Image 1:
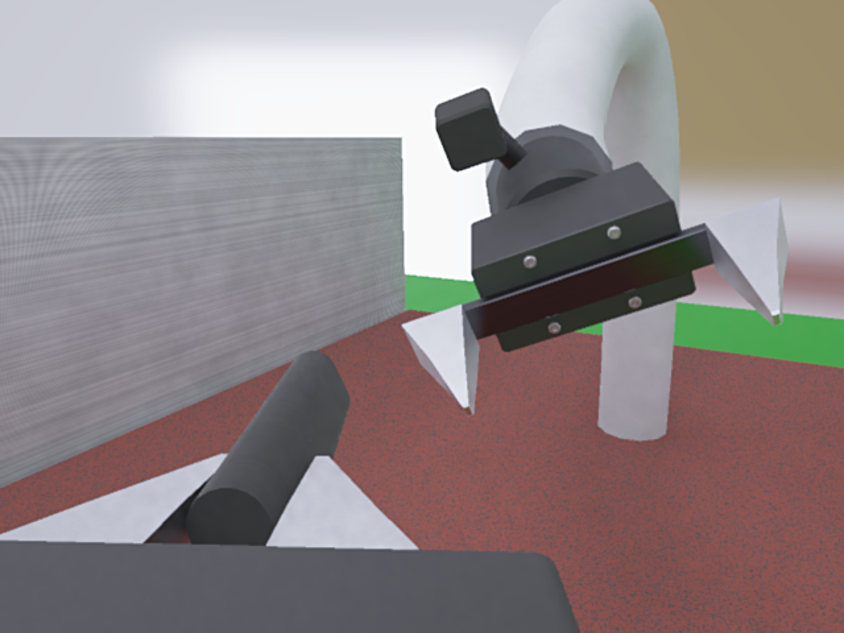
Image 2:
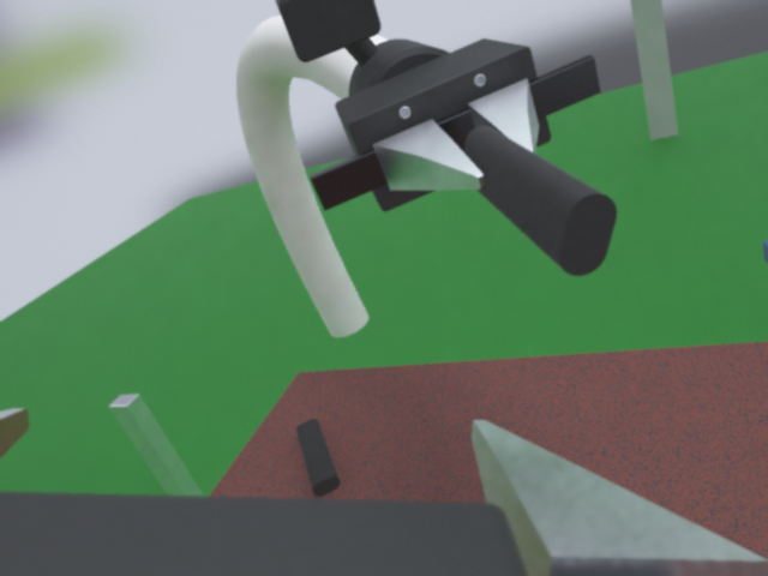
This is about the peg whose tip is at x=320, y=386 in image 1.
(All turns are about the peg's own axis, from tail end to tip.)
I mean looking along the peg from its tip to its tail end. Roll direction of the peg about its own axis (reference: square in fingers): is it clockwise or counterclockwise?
Clockwise
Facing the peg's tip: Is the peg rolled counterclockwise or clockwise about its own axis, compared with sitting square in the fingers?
Clockwise
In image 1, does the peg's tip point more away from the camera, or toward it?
Away
